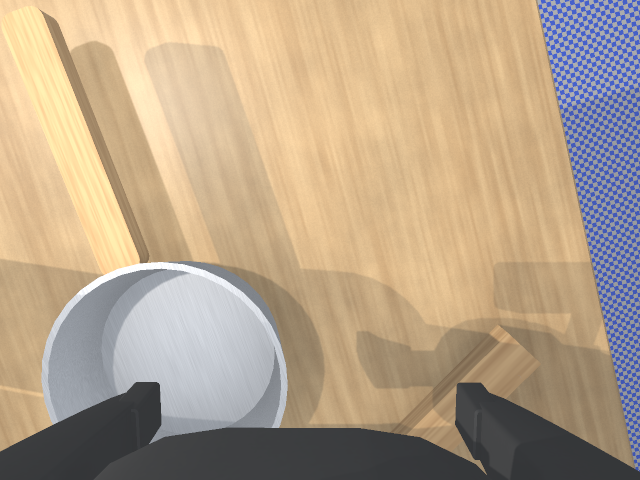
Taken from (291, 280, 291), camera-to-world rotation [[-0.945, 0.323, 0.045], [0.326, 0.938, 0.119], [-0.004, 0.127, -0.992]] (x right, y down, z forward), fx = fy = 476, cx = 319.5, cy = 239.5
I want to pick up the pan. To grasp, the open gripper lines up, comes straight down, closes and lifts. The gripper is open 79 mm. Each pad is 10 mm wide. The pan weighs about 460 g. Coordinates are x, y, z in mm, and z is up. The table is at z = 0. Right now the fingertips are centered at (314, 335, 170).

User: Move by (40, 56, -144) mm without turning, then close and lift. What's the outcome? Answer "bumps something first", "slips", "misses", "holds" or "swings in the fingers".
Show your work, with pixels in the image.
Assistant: Open fingertips: (215, 395) and (350, 395)
Their height above the table: 26 mm
Way in: clear.
The fingers overlap it by 23 mm from their tips.
Width at the pads: 10 mm
Once gripped, the pads press on it about 15° from head-on.
Weight: about 460 g
Center of mass: (174, 345), 69 mm horizontally from the middle of where it's gripped
That's more twist than the pads can resist.
Answer: swings in the fingers
